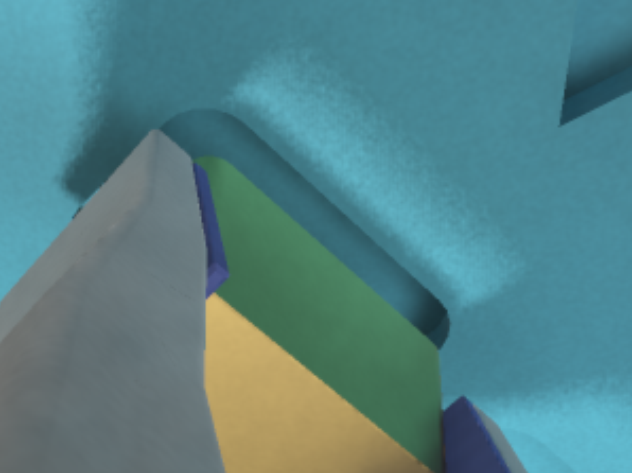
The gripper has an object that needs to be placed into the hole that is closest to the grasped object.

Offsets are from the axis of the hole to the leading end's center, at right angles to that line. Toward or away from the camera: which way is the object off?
Toward the camera

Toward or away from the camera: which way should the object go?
Away from the camera

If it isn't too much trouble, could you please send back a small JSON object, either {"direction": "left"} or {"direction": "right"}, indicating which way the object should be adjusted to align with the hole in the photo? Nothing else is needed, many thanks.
{"direction": "left"}
